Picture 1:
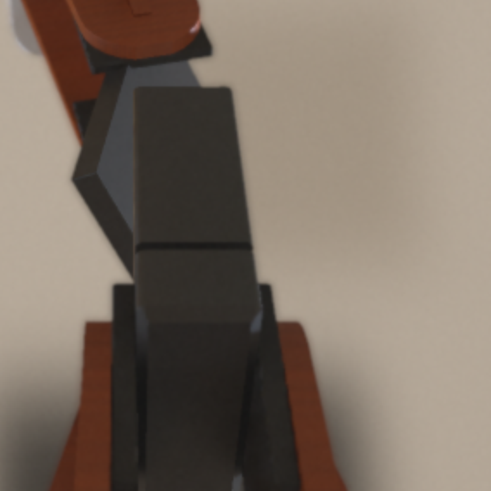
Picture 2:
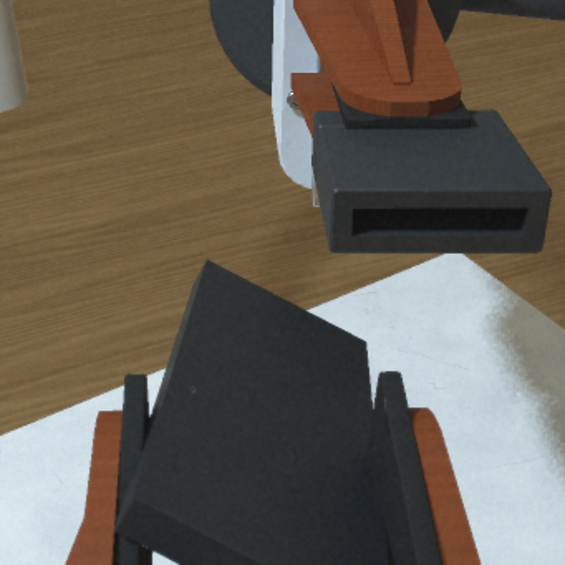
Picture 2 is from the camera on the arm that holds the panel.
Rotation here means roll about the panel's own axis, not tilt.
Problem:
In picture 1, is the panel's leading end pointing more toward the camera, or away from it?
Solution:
toward
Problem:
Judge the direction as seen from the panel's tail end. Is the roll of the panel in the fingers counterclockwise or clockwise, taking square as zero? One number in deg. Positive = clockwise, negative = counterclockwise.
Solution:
27
